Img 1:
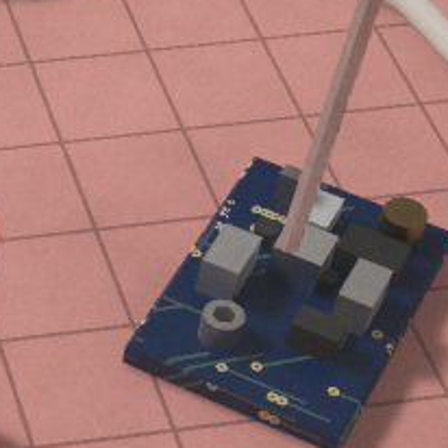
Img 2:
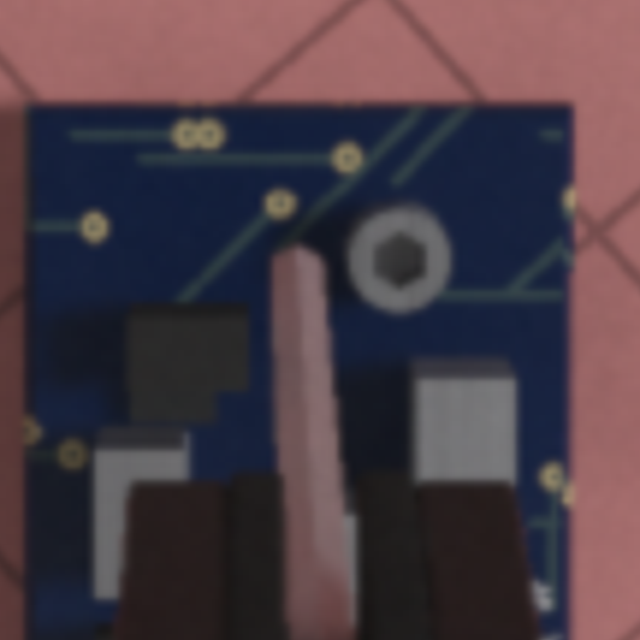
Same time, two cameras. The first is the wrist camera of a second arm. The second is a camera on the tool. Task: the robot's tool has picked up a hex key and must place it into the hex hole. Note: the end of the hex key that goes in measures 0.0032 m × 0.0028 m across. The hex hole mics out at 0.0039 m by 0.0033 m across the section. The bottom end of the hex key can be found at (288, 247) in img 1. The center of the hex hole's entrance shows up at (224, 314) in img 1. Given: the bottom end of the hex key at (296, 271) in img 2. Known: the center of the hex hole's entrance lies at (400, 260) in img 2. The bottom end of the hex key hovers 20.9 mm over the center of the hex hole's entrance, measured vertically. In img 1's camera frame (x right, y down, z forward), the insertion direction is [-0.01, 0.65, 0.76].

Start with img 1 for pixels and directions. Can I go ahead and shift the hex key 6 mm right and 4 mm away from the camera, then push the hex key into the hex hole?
No. That move goes the wrong way. Swing the hex key's back end 7 degrees towards the camera, pivoting on its tip. Move the hex key 6 mm left and 4 mm away from the camera. Then guide it straight in.
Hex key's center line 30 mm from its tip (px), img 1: (345, 75)
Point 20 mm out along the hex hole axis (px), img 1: (248, 222)
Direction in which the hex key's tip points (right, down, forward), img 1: [-0.08, 0.72, 0.69]
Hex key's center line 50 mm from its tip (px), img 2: (318, 626)
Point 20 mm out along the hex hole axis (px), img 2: (419, 317)
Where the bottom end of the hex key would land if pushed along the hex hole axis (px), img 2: (289, 216)
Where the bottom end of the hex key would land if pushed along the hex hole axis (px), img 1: (259, 343)
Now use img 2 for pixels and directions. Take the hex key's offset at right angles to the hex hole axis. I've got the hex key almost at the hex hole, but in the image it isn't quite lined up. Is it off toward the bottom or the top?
top
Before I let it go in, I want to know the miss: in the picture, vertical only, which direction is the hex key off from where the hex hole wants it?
Up
